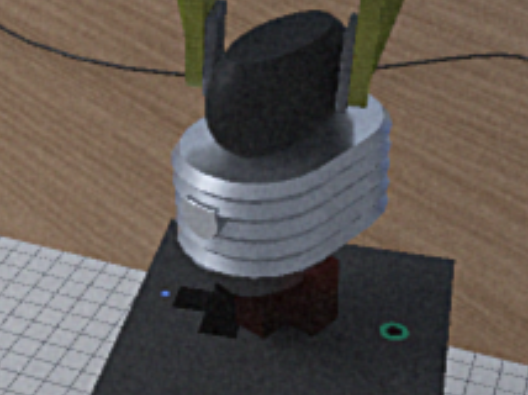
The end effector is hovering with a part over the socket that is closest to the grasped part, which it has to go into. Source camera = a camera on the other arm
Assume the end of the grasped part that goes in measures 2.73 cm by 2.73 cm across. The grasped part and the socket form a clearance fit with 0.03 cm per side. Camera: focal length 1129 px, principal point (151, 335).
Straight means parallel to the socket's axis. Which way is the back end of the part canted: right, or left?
It's canted left.

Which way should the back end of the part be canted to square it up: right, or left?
It should be canted right.

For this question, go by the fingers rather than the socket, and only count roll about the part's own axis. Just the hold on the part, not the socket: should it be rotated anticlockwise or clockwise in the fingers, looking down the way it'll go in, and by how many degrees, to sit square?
Anticlockwise, 32°

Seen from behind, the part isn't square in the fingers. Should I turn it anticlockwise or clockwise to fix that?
anticlockwise

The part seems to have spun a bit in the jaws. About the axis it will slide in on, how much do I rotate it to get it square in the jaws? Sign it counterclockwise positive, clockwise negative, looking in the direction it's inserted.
32°

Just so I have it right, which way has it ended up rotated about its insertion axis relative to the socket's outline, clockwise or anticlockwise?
Clockwise

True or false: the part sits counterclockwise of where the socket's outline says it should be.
False.

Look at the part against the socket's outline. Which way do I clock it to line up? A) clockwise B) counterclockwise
B

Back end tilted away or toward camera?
toward

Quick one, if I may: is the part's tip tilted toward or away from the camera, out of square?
Away

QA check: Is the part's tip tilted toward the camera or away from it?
The tip is tilted 2° away from the camera.

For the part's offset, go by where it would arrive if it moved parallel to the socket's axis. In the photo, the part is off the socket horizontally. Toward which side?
The right side

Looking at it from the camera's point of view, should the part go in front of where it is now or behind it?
behind

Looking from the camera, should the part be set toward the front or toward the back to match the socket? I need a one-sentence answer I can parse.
It should be set toward the back.

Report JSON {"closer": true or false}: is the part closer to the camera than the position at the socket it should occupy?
{"closer": true}
